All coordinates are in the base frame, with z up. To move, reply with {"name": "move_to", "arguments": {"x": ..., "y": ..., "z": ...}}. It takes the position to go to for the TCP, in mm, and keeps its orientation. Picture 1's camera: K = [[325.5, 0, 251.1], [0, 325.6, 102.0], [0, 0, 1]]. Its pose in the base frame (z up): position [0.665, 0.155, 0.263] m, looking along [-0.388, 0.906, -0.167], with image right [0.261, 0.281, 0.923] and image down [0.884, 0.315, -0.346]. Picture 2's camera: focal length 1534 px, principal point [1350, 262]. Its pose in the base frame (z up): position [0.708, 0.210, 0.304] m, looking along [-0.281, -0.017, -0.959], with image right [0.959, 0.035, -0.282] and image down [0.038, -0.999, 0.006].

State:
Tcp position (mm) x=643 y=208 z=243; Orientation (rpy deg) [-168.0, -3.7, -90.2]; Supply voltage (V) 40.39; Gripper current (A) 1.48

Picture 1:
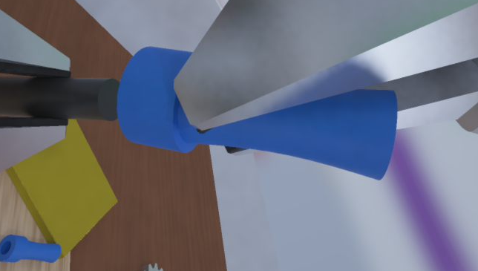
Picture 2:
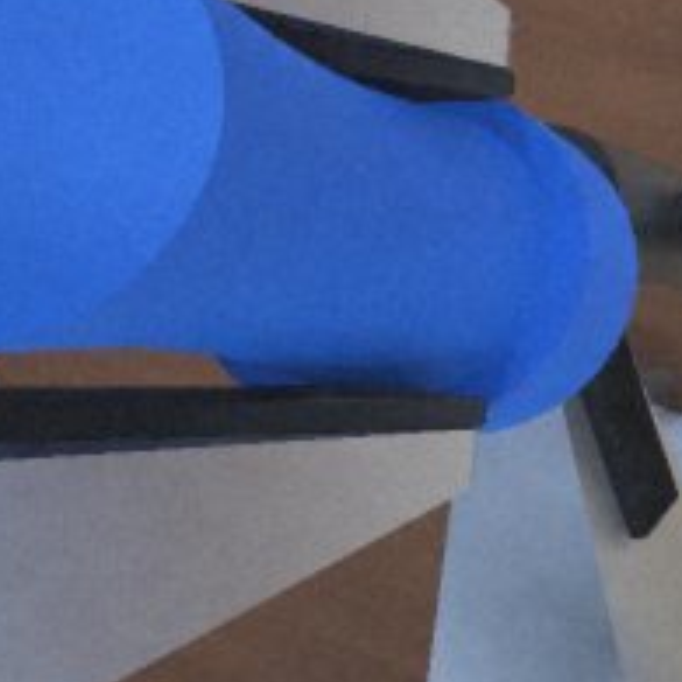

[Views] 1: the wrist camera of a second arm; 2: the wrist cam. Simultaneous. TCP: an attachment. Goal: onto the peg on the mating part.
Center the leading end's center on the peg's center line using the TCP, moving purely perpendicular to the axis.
{"name": "move_to", "arguments": {"x": 642, "y": 214, "z": 243}}
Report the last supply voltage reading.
40.39 V
